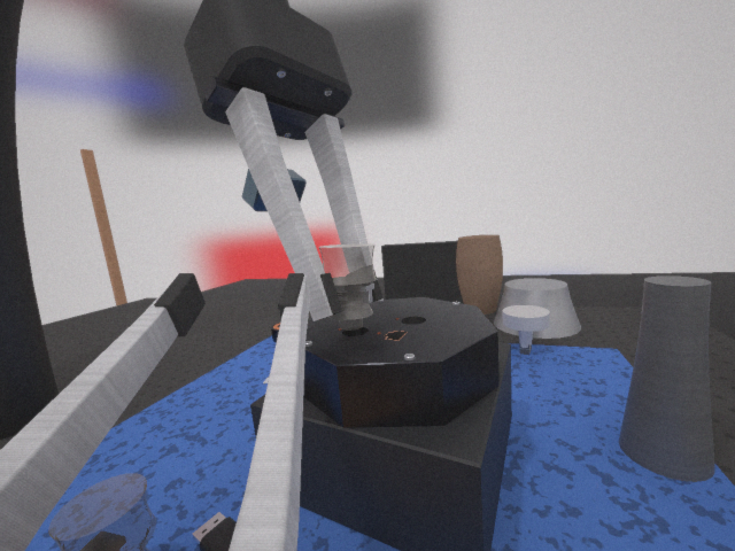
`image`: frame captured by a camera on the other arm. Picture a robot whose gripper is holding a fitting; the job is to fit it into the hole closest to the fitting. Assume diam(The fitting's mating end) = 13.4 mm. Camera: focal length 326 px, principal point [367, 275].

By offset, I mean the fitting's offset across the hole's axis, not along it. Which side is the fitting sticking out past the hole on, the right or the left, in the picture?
left

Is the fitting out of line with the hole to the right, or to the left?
left

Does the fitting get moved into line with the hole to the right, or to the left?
right

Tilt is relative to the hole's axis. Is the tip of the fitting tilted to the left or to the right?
The tip is tilted to the left.
